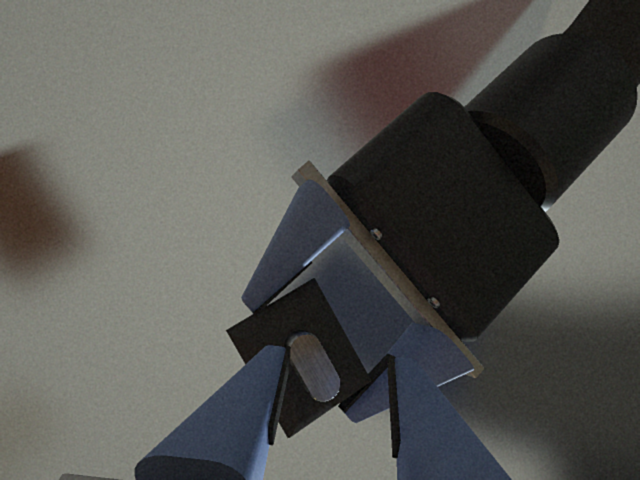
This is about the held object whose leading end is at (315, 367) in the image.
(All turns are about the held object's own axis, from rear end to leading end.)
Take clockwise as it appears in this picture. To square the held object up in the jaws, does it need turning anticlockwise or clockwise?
Anticlockwise
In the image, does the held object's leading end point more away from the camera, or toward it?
Toward
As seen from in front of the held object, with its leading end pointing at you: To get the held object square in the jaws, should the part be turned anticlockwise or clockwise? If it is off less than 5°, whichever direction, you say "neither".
Anticlockwise
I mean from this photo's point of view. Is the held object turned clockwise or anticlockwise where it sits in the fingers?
Clockwise
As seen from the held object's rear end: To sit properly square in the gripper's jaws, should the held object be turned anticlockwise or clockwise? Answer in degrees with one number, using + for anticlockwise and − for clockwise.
-12
